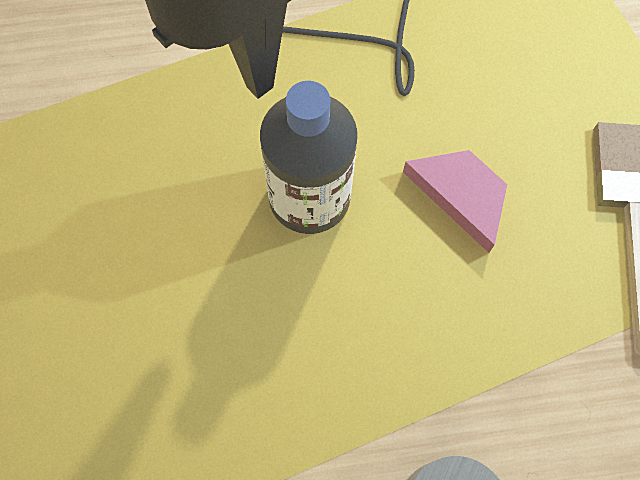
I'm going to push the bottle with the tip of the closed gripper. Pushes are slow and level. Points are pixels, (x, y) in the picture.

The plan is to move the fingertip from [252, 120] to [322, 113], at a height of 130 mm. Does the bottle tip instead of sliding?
Yes
